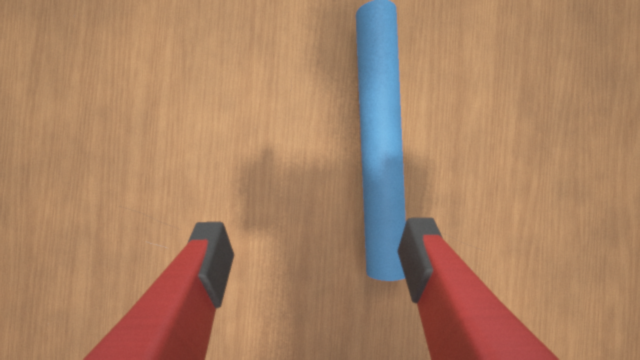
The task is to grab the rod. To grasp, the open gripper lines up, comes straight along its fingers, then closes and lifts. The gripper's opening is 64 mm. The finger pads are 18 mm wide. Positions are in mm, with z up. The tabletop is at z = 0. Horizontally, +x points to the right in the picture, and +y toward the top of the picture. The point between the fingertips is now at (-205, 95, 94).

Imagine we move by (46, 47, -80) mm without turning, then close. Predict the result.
It's held firmly, and lifts cleanly.

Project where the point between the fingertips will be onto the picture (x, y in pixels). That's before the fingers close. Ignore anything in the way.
(383, 142)

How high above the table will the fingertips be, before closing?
14 mm
